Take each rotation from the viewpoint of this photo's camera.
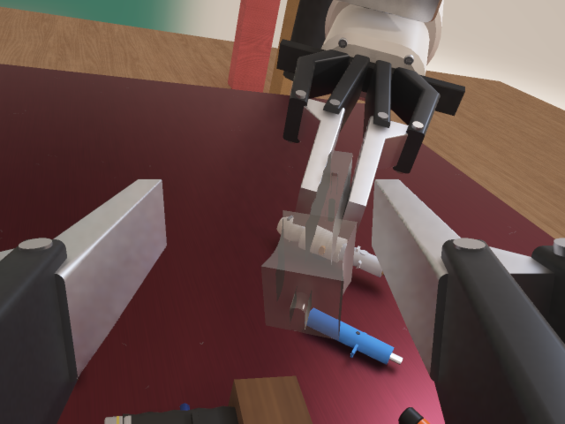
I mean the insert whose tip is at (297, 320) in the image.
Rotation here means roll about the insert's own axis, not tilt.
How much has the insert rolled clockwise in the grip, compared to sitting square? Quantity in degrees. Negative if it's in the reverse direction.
-10
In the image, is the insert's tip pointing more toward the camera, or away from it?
Toward
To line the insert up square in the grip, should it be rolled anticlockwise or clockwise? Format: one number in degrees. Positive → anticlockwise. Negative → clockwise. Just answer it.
-10
